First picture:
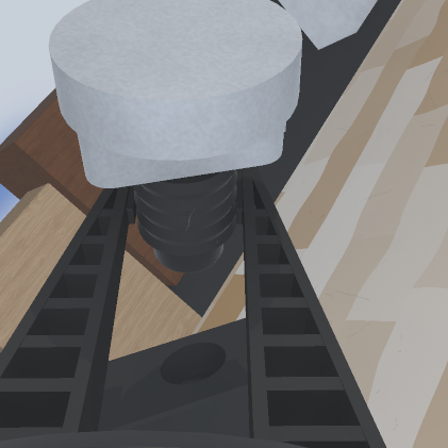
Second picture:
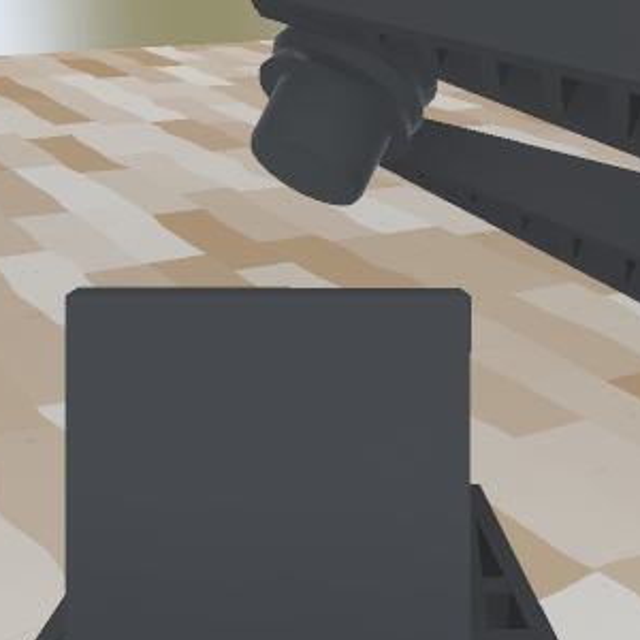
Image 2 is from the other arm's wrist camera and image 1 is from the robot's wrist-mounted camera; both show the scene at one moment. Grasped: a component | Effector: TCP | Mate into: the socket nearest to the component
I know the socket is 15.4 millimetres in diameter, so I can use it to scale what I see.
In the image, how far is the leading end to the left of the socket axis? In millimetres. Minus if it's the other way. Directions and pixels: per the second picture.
0.5
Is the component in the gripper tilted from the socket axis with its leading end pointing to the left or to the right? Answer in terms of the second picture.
Left
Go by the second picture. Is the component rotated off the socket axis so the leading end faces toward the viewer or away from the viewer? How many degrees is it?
7° toward
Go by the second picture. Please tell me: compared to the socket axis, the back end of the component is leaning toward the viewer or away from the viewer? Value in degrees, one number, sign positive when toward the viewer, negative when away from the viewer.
-7
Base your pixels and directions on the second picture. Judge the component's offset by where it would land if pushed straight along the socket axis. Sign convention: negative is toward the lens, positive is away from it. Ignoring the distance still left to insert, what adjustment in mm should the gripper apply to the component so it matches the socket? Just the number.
-6.0
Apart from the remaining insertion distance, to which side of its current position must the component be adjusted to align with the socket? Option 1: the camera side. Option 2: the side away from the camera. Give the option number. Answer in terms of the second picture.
1
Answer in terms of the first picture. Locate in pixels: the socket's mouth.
[193, 362]
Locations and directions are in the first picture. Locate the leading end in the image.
[188, 247]
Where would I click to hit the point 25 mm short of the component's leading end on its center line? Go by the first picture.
[183, 156]
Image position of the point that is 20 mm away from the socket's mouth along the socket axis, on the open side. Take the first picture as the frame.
[170, 285]
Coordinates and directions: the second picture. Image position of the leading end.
[304, 171]
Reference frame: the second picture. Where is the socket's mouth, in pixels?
[307, 387]
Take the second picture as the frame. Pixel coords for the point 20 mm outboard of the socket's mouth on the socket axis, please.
[308, 215]
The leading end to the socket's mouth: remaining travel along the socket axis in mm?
26.8 mm
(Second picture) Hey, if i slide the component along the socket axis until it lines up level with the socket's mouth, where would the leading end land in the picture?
[303, 393]
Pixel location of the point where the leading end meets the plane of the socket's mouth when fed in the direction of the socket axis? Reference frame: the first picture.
[217, 352]
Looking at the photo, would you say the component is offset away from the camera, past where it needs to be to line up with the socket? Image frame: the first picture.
Yes
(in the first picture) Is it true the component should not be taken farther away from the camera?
Yes
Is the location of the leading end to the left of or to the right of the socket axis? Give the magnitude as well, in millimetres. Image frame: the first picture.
6.0 mm right
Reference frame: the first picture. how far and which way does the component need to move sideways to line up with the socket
6.0 mm left
